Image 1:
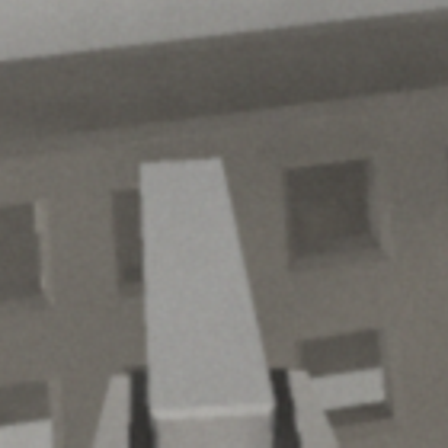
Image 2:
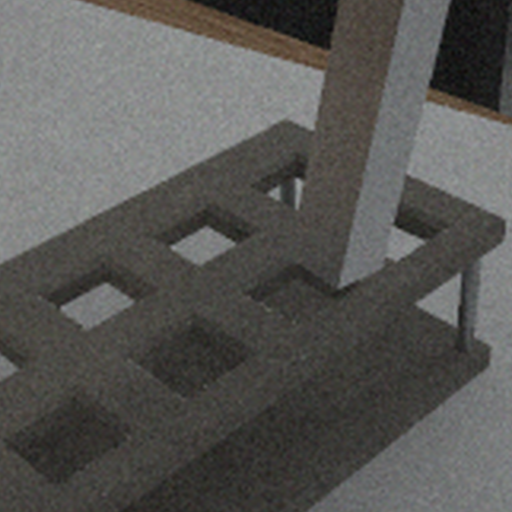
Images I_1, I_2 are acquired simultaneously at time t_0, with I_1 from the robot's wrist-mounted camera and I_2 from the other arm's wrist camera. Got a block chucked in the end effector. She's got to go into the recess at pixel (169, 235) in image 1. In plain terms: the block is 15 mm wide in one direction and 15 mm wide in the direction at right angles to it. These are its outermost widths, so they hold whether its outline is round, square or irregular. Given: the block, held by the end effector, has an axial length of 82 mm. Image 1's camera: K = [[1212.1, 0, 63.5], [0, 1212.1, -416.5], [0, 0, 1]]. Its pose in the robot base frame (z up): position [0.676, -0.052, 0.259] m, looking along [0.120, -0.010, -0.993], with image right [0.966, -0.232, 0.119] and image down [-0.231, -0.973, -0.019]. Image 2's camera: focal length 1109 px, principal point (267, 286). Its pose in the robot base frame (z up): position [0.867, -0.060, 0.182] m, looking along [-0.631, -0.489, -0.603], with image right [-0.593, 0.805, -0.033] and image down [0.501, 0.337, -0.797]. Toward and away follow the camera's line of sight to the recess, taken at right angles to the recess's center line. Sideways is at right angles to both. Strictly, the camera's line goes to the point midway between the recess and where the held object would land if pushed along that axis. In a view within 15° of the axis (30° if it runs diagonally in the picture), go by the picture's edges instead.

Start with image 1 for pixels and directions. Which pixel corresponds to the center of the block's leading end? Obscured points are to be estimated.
(183, 201)

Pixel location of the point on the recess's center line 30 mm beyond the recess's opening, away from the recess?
(204, 325)

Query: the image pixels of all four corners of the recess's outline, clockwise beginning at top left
(119, 195), (210, 183), (217, 275), (126, 288)

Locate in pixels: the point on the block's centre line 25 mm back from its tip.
(191, 261)

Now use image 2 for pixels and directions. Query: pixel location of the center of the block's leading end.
(335, 265)

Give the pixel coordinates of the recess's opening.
(297, 286)

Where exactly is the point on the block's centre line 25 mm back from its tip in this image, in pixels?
(356, 168)

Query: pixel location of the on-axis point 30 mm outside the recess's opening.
(295, 179)

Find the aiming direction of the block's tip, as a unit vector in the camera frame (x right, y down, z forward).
[-0.15, 0.81, 0.56]

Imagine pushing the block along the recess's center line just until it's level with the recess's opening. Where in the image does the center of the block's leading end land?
(334, 311)

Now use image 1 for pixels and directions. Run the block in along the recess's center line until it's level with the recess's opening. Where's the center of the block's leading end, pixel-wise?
(169, 168)

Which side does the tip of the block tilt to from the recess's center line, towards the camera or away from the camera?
away

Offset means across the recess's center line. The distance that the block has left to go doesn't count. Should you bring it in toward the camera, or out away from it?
Out away from it

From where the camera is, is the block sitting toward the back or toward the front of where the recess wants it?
front

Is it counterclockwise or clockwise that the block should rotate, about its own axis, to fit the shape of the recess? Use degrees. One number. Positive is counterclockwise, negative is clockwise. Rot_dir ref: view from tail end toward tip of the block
0.0

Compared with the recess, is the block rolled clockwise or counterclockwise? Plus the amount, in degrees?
0.0 degrees

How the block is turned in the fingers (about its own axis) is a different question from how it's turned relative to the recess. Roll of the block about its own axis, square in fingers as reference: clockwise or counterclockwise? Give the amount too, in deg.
0.6 degrees counterclockwise

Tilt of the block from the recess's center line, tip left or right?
right

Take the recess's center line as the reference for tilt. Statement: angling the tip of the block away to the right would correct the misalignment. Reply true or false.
false
